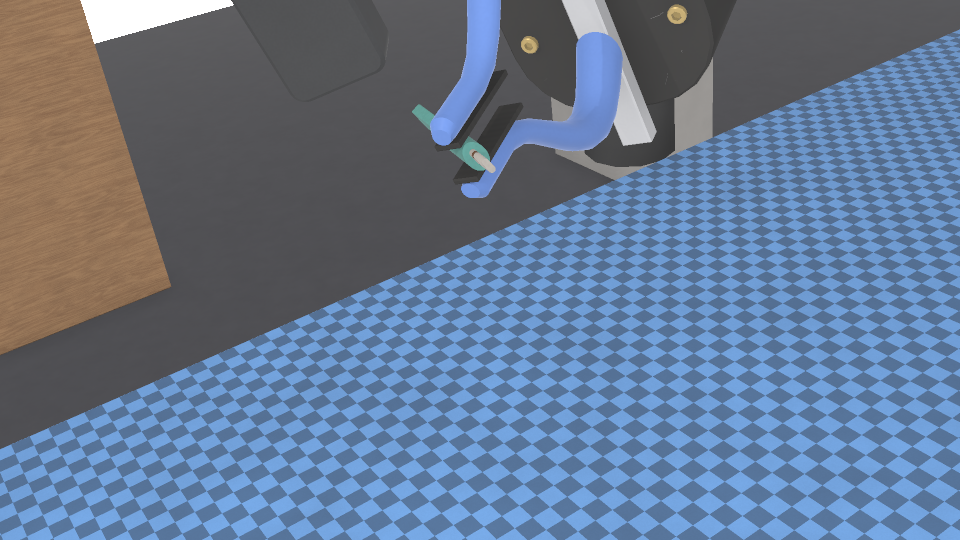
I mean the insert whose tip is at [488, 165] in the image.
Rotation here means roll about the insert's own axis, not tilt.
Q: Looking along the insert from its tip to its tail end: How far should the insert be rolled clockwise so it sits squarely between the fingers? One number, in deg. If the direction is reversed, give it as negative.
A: 14
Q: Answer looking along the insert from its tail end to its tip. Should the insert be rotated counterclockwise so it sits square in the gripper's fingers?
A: yes
